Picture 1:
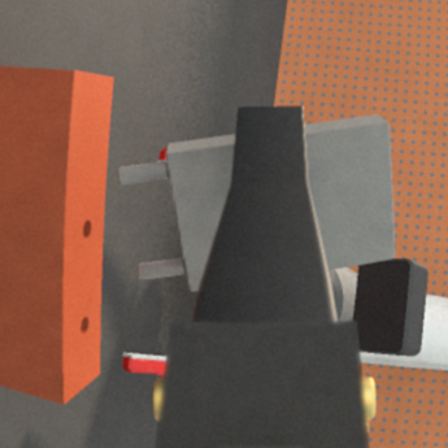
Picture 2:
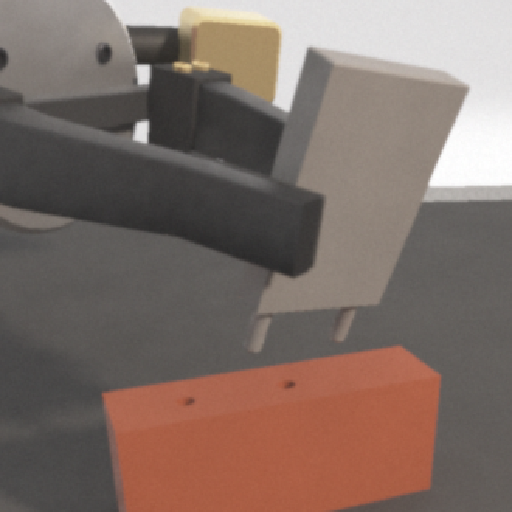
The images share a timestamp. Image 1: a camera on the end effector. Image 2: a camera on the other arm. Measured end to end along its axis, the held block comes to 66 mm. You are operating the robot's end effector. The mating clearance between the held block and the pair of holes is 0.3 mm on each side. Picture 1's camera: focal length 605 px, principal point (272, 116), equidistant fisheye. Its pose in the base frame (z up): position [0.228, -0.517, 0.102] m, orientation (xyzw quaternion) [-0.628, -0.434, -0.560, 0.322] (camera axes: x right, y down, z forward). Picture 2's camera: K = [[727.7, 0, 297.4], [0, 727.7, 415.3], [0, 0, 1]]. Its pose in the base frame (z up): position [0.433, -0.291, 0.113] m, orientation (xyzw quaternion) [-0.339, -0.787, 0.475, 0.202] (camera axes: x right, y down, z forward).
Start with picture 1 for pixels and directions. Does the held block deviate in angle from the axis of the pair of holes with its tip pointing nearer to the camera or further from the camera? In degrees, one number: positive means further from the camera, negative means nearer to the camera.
-11.9
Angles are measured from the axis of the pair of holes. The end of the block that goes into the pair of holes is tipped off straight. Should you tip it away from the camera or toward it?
away
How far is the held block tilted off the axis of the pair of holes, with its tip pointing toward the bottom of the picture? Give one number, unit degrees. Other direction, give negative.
16.2
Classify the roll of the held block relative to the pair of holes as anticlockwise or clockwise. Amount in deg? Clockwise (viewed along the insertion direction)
Anticlockwise, 14.3°
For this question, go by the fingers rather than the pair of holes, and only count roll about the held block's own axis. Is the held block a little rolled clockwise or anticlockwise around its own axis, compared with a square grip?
Clockwise
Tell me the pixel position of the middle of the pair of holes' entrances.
(85, 278)
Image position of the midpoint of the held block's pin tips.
(128, 225)
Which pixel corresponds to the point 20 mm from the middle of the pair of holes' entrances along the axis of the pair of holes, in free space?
(158, 291)
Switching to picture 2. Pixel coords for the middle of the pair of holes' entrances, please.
(237, 392)
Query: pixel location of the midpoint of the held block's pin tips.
(295, 343)
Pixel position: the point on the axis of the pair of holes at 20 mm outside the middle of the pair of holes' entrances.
(233, 315)
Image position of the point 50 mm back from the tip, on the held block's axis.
(366, 145)
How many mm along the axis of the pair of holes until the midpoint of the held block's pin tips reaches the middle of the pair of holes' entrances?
11 mm
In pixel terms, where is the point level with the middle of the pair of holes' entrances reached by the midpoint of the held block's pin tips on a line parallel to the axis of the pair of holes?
(295, 383)
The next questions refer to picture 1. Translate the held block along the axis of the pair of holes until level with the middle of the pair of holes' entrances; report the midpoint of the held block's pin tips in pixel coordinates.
(88, 219)
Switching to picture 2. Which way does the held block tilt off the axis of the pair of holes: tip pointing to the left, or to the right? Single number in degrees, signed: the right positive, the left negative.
-16.7
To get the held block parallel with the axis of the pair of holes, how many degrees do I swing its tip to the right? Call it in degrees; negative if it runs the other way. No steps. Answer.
16.7
